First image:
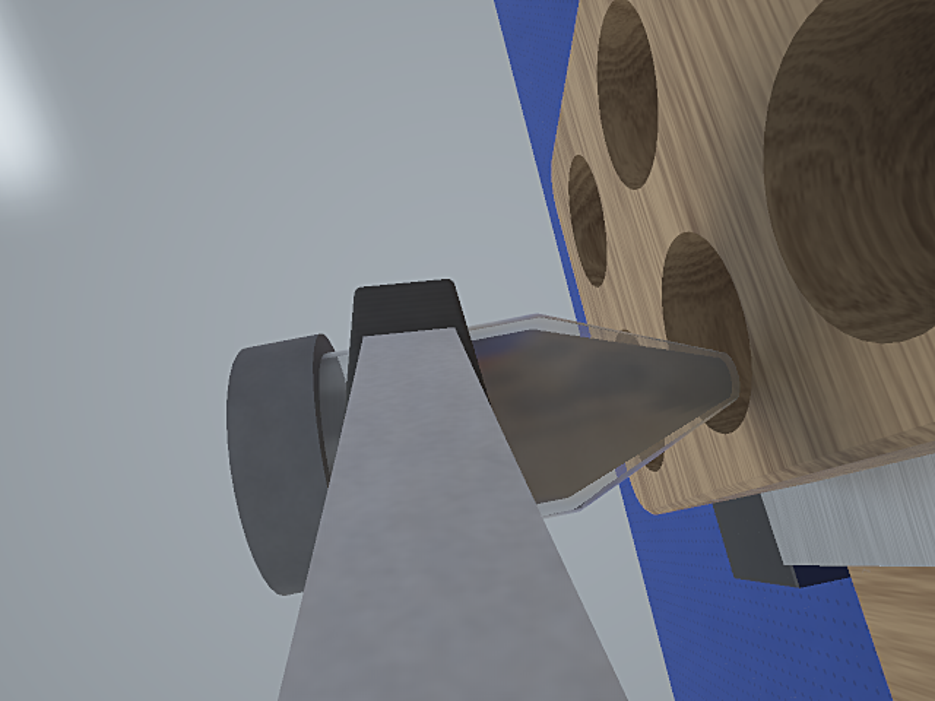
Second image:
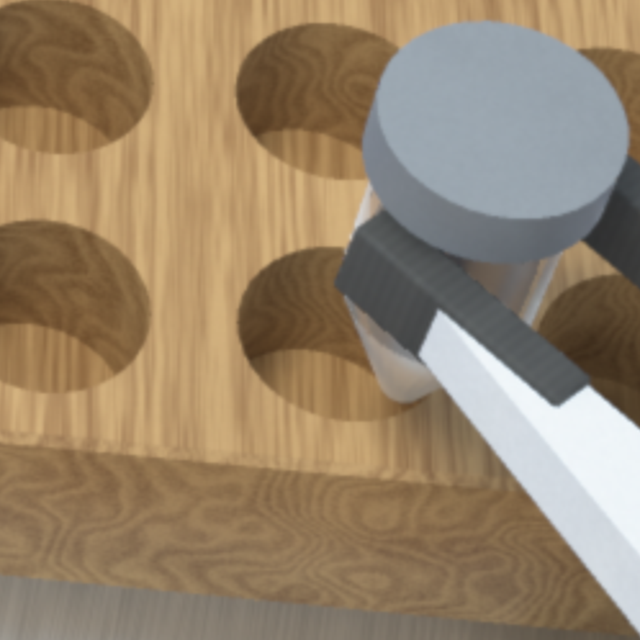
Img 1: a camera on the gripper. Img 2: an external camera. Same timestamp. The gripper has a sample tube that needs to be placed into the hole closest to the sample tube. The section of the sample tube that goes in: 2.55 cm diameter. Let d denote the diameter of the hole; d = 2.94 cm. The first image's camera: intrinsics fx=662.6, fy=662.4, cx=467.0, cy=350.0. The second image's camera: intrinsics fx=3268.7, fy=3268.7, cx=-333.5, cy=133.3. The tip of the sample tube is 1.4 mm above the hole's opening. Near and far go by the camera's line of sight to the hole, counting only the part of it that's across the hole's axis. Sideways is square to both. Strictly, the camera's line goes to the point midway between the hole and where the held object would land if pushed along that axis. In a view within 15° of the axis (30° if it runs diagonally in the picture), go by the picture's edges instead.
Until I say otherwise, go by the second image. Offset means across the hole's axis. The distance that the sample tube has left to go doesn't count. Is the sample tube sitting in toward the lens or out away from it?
in
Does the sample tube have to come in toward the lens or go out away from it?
out
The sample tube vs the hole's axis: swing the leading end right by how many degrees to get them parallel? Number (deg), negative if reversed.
1
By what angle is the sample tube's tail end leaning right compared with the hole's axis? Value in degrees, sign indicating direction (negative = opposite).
1
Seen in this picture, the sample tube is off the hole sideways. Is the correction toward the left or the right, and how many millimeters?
Toward the left, 9.7 mm
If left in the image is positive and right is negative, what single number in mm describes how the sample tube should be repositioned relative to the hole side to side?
+9.7 mm
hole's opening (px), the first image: (700, 333)
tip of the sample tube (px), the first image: (727, 376)
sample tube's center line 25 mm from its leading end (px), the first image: (539, 414)
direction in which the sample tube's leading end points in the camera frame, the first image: [0.98, -0.19, 0.05]
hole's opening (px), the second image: (343, 332)
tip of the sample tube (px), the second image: (401, 382)
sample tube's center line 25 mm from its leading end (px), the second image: (441, 277)
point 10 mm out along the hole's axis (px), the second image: (356, 291)
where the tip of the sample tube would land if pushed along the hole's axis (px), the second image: (399, 388)
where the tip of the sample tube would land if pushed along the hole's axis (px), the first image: (738, 374)
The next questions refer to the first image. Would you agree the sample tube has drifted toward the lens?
Yes
